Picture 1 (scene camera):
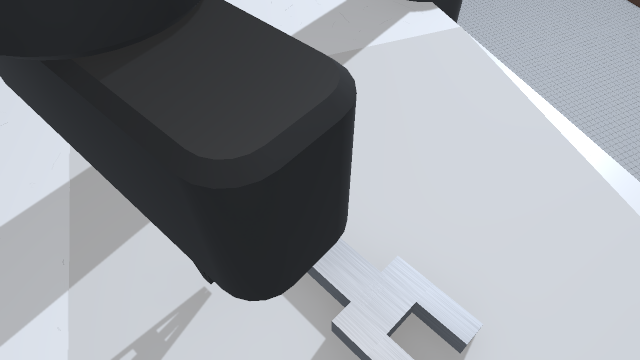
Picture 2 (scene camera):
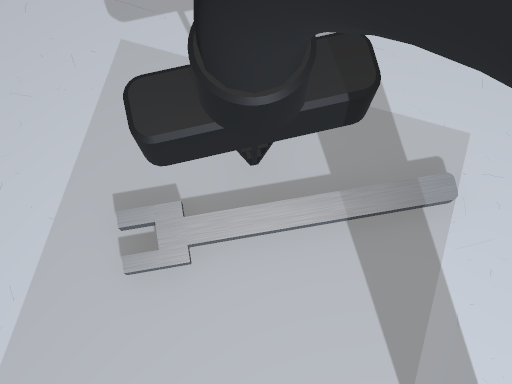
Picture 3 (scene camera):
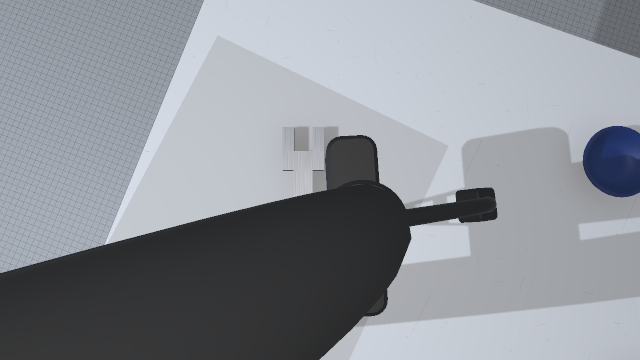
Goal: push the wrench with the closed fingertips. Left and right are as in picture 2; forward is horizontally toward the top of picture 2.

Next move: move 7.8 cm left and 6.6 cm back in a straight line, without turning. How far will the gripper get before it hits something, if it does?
About 6.5 cm
